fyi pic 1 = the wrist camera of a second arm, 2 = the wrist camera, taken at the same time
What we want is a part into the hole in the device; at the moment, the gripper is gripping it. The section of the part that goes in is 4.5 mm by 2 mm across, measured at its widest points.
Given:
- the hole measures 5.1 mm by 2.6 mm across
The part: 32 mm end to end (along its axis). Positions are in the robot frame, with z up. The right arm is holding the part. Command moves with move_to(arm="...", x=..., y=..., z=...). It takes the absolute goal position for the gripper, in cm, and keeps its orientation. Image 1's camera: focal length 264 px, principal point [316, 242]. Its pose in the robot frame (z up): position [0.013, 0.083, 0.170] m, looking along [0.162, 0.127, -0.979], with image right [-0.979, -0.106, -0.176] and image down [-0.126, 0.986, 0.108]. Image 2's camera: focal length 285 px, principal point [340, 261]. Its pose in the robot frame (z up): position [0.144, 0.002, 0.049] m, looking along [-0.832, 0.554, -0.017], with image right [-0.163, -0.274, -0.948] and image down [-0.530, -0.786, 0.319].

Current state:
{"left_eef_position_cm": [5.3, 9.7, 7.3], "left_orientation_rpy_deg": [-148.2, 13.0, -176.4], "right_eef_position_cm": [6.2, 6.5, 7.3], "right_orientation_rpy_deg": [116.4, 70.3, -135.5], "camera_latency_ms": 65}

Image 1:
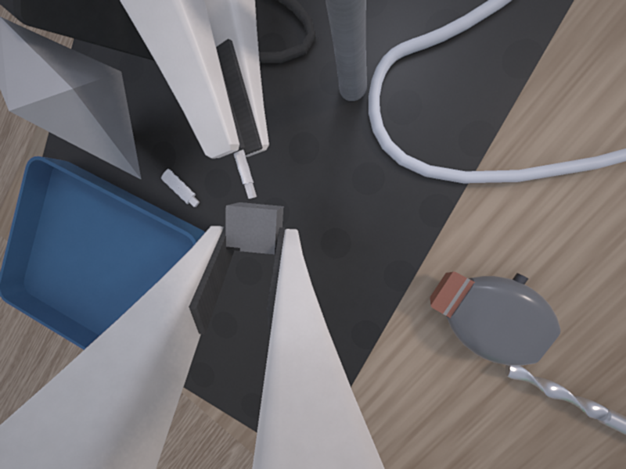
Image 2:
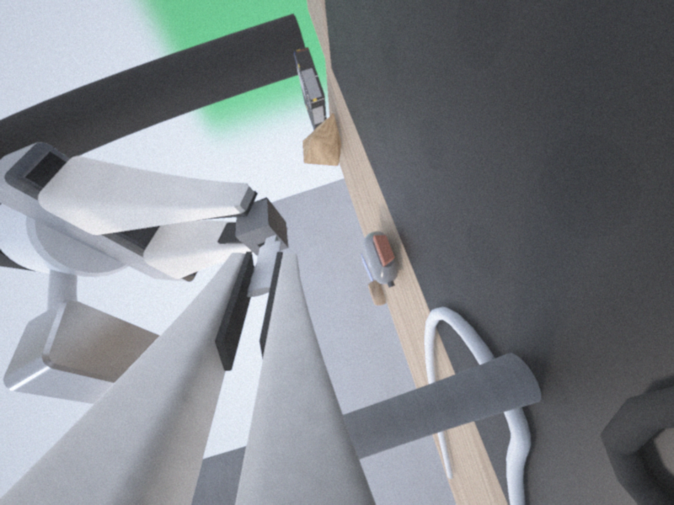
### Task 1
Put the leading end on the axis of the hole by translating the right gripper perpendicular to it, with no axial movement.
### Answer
move_to(arm="right", x=5.7, y=6.6, z=7.8)
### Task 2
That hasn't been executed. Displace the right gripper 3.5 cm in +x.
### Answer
move_to(arm="right", x=9.7, y=6.5, z=7.3)
